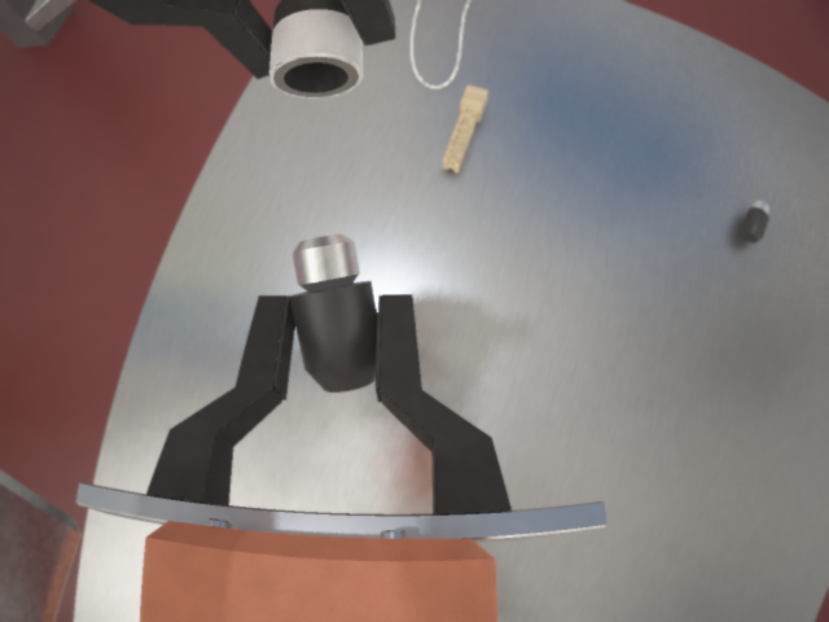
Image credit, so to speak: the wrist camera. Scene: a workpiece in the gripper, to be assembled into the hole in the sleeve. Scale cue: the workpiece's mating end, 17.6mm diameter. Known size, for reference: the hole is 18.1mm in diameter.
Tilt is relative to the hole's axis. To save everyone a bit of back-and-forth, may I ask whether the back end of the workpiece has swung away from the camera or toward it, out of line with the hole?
Away
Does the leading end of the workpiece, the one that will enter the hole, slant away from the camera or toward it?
toward
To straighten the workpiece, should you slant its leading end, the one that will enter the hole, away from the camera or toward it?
away
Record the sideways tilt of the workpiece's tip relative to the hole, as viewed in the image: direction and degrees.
Left, 8°
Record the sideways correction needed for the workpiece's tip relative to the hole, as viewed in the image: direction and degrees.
Right, 8°
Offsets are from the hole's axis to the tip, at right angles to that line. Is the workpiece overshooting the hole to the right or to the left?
right
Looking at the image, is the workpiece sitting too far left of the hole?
No
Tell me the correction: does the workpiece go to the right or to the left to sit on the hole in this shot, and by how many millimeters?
To the left, 1.5 millimeters
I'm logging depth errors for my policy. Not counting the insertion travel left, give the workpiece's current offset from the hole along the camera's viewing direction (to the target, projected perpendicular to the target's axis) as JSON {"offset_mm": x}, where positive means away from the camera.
{"offset_mm": 9.2}
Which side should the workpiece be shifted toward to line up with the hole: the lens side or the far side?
the lens side
